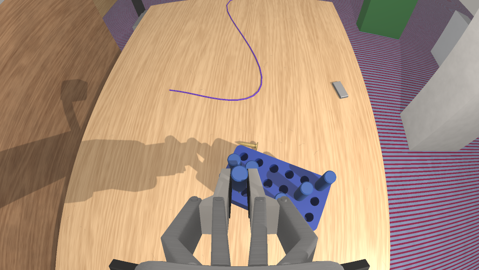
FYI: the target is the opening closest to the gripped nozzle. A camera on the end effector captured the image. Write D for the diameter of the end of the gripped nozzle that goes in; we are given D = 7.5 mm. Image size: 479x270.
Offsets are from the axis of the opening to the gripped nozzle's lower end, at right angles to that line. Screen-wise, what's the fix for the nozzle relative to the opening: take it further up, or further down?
Take it further up on the screen.
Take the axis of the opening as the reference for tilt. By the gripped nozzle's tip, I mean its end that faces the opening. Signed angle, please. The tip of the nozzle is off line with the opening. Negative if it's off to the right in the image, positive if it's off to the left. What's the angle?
3.9°
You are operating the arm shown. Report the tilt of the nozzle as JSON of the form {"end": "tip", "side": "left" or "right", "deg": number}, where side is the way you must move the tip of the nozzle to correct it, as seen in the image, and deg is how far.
{"end": "tip", "side": "right", "deg": 3.9}
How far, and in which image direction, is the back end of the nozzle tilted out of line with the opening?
3.9° to the right
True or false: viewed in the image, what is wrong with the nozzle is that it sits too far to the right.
False
